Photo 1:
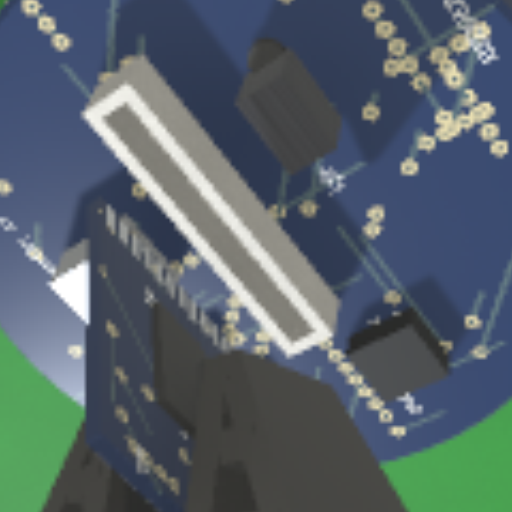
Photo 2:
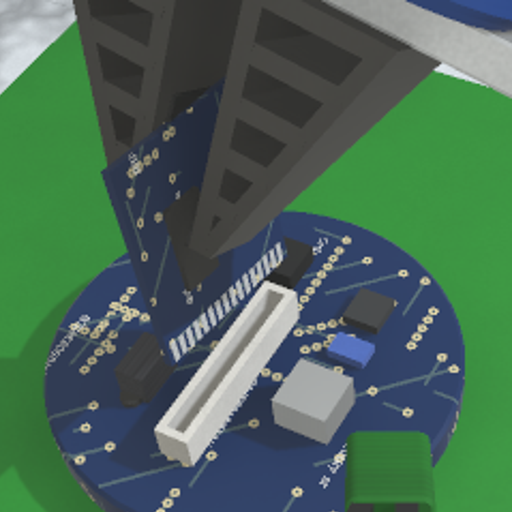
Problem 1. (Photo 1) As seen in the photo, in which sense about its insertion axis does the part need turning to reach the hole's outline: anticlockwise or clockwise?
anticlockwise

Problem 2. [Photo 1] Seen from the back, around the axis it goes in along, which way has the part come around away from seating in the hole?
Clockwise

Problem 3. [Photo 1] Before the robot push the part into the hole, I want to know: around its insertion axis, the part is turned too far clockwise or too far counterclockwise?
Too far clockwise

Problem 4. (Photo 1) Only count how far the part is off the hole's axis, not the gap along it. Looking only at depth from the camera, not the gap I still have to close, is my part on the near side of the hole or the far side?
It's on the far side.

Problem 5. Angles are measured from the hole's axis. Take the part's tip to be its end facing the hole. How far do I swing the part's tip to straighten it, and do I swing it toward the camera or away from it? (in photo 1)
4°, toward the camera

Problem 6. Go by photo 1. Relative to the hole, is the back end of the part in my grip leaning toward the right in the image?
Yes

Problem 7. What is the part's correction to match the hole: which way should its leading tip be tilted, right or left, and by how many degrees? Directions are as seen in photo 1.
Right, 13 degrees
